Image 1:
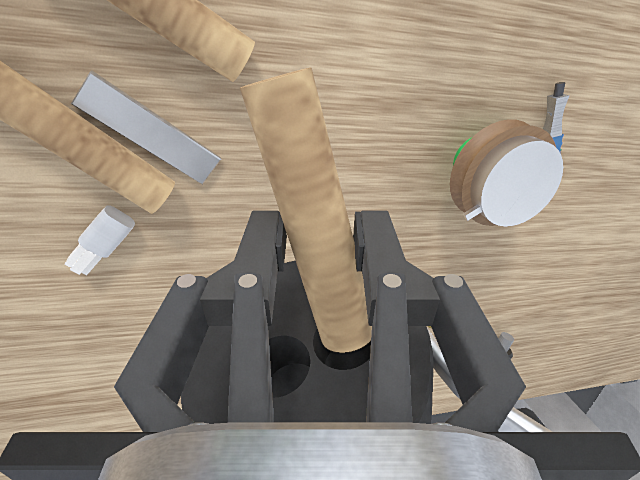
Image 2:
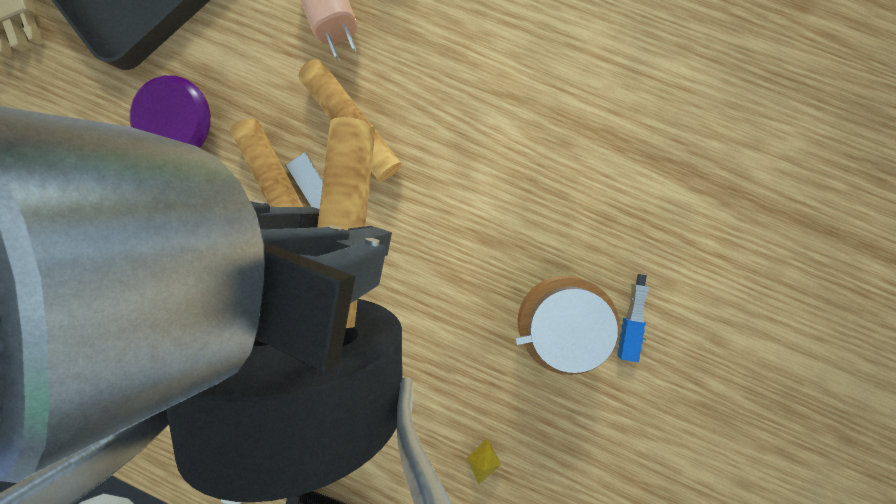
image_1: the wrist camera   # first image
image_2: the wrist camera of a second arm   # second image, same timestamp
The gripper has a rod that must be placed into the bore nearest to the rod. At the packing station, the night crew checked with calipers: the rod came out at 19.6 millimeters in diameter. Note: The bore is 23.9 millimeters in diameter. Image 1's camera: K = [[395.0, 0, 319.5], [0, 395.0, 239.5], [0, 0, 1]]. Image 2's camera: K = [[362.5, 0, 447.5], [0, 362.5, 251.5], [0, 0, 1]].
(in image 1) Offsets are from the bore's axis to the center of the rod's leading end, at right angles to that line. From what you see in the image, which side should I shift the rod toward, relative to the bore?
The left
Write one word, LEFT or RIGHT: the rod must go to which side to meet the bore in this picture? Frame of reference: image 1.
LEFT
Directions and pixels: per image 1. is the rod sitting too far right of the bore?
yes
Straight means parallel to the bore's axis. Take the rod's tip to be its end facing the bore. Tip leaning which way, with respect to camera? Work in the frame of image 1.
Toward the camera.
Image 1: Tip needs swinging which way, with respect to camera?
Away from the camera.
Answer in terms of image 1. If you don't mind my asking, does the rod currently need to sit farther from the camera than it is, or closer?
farther
